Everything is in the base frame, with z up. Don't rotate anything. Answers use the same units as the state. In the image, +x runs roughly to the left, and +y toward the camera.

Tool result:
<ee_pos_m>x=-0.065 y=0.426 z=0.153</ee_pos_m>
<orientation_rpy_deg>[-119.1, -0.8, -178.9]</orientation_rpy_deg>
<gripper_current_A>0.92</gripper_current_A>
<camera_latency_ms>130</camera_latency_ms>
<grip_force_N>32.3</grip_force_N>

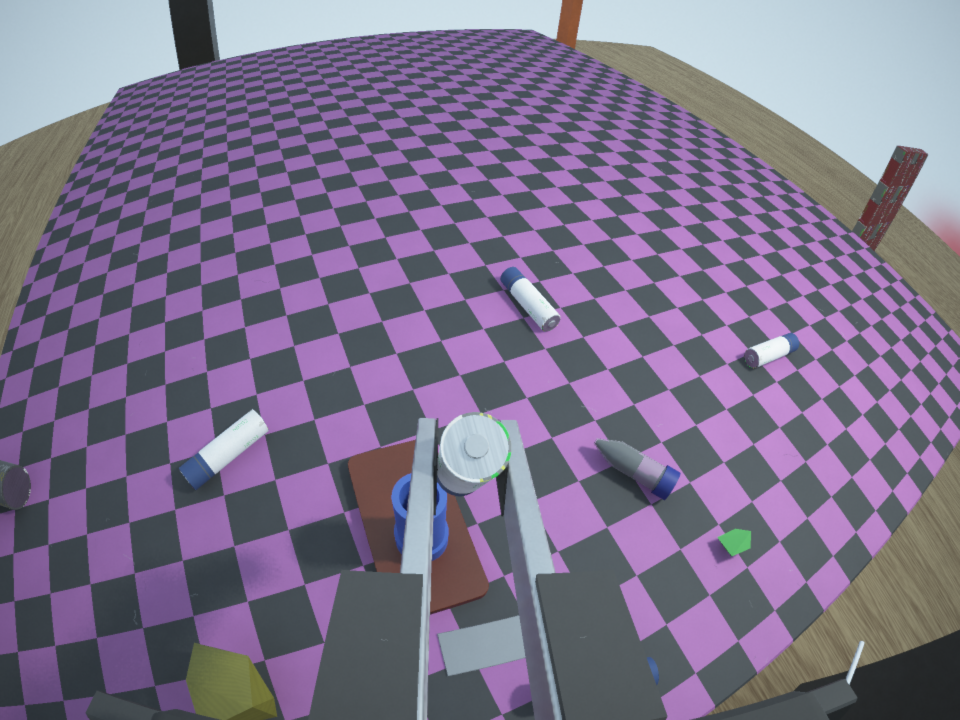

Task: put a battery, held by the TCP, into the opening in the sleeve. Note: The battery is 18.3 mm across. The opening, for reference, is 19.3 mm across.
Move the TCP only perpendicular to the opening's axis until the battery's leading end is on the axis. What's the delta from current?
x=0.017 y=-0.011 z=0.000

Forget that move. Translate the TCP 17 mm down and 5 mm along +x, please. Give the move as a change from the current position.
x=0.005 y=0.000 z=-0.017
